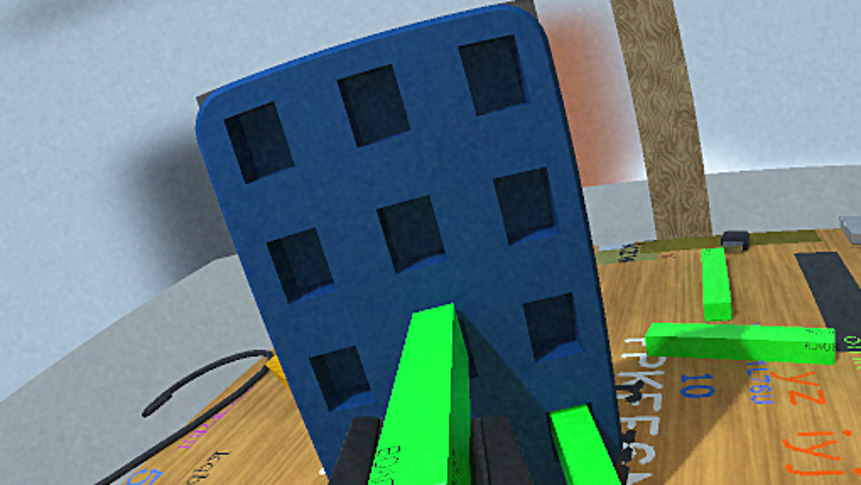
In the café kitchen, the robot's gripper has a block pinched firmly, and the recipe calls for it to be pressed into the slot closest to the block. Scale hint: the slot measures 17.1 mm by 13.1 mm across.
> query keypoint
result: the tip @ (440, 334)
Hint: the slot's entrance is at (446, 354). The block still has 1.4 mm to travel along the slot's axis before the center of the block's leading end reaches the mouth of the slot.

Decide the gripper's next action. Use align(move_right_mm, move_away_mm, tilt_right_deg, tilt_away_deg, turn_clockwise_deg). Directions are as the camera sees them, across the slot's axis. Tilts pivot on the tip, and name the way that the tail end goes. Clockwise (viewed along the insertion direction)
align(1.1, 6.1, 2, 5, 1)

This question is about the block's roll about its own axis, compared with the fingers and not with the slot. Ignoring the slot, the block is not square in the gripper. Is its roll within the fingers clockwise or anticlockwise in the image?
Anticlockwise

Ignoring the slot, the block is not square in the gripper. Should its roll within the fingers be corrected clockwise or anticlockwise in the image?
Clockwise
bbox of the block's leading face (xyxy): [415, 305, 465, 363]
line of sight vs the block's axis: 17 degrees
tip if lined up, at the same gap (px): (446, 356)
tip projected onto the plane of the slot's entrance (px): (440, 332)
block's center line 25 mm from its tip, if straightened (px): (442, 377)
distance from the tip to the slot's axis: 0.62 cm
